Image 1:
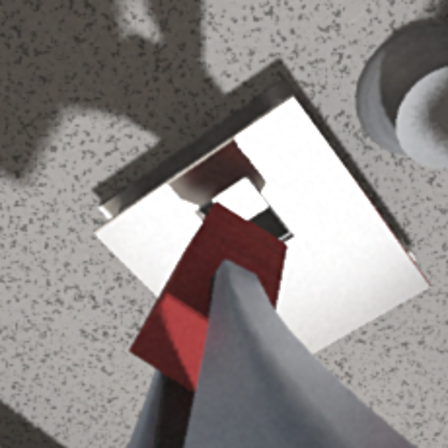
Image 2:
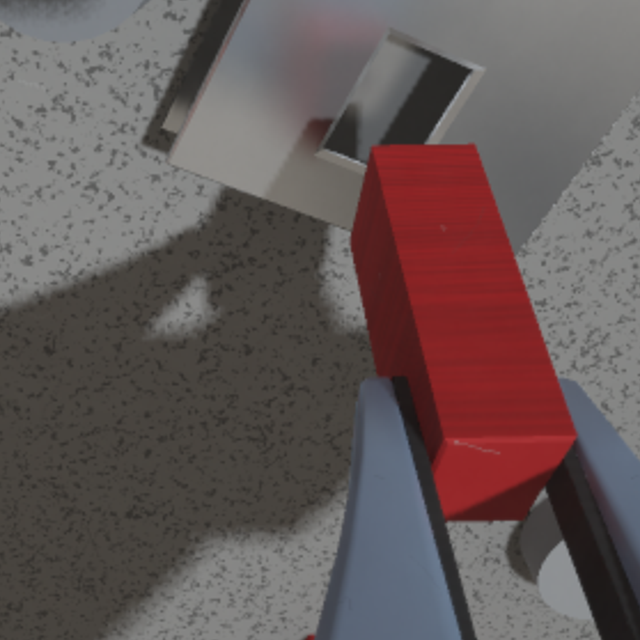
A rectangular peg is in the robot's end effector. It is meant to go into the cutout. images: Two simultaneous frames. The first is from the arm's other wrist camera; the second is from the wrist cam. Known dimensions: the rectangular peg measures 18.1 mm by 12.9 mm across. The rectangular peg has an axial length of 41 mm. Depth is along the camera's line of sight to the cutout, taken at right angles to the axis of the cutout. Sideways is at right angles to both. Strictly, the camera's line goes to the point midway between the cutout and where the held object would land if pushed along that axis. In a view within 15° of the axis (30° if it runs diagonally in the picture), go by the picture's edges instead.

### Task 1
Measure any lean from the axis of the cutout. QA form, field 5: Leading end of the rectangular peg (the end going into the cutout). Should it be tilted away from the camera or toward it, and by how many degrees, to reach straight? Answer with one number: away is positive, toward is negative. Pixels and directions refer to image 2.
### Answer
13.4°

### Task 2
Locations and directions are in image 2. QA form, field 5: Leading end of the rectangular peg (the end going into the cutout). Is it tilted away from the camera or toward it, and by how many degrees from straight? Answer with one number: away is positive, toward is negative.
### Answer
-13.4°

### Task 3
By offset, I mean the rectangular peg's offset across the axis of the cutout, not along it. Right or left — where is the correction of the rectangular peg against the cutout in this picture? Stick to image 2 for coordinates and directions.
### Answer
Right

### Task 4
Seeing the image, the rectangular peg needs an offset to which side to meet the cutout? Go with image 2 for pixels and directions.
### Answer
The right

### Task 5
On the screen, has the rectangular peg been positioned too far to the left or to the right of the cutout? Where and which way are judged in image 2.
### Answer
It has been positioned too far to the left.

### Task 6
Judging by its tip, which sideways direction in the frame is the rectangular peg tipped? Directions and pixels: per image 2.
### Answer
Right

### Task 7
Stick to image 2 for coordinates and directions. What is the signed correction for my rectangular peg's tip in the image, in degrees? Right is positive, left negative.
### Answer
-9.2°

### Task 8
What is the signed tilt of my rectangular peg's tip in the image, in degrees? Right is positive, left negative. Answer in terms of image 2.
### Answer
9.2°

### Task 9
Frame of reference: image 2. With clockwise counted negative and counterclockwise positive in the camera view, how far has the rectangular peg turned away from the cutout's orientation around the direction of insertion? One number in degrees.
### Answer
+23.9°

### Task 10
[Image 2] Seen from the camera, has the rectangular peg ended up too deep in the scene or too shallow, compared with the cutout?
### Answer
Too deep

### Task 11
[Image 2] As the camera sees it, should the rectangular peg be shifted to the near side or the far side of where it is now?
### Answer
the near side
